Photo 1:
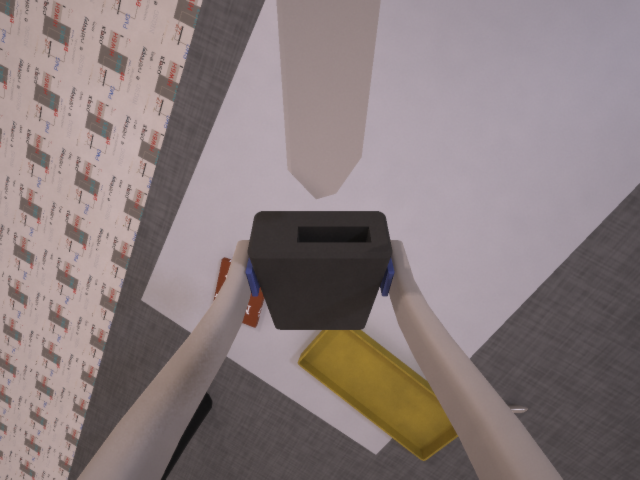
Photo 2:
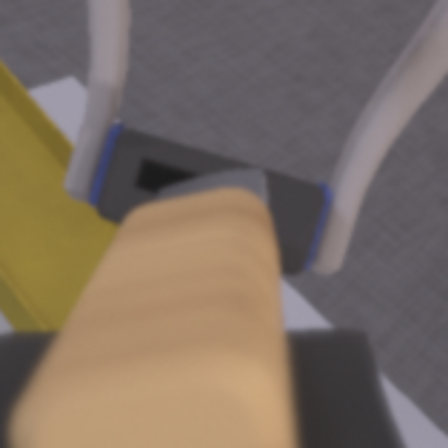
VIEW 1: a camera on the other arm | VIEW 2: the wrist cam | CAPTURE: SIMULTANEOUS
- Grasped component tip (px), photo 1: (325, 195)
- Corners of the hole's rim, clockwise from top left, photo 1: (297, 226), (369, 226), (371, 242), (296, 242)
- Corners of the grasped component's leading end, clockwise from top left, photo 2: (198, 177), (229, 170), (230, 176), (199, 183)

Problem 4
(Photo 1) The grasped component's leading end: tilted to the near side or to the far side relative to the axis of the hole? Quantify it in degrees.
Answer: Near side, 12°
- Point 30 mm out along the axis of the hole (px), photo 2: (196, 183)
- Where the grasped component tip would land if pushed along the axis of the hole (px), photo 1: (324, 240)
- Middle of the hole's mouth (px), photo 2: (192, 188)
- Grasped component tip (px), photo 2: (214, 177)
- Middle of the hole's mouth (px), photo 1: (333, 234)

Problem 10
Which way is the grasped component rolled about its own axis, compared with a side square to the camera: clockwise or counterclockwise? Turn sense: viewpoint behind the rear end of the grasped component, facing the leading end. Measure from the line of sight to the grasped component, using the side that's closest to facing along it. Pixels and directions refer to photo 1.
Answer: Counterclockwise
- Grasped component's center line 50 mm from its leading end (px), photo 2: (200, 238)

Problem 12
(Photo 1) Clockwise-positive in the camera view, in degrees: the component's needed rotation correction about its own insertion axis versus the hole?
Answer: 29°

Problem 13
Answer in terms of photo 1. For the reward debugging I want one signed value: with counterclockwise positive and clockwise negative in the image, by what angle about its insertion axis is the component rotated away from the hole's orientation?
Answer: 29°
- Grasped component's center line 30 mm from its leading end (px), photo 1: (330, 35)

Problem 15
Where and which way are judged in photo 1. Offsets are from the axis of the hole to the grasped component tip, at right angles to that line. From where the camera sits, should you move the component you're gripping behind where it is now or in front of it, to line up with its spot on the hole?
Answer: Behind

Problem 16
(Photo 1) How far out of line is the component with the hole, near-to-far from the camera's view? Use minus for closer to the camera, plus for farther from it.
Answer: -2.5 mm
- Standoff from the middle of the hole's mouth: 17.6 mm
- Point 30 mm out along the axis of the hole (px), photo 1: (339, 142)
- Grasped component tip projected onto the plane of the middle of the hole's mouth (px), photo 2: (210, 180)

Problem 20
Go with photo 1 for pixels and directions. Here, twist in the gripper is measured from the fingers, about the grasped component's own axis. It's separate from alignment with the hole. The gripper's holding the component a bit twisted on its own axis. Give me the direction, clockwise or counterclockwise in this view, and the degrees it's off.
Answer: Counterclockwise, 11°
